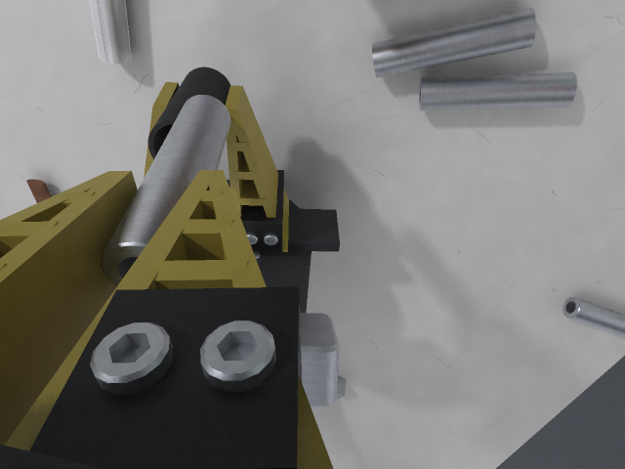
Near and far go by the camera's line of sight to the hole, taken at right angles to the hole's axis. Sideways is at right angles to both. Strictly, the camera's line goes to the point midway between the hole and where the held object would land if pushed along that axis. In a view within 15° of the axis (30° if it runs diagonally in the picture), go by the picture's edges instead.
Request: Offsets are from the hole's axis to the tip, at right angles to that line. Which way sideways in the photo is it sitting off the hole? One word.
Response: right

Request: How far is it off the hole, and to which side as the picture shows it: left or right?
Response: 3 mm to the right

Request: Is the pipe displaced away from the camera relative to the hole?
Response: No
